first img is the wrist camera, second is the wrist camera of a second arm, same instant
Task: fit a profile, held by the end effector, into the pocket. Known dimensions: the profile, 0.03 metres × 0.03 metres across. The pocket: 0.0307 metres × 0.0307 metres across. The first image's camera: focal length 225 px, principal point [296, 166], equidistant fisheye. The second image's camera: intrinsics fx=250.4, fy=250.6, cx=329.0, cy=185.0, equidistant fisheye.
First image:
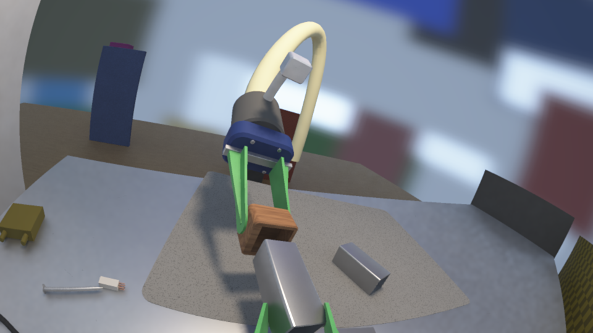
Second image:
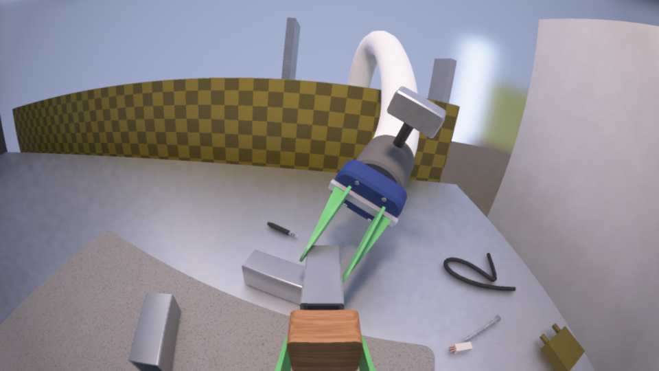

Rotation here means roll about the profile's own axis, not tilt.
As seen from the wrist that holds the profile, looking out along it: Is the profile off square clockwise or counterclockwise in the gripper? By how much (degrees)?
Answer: 28 degrees clockwise
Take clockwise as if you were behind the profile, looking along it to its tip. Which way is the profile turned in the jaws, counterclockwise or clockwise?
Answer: clockwise
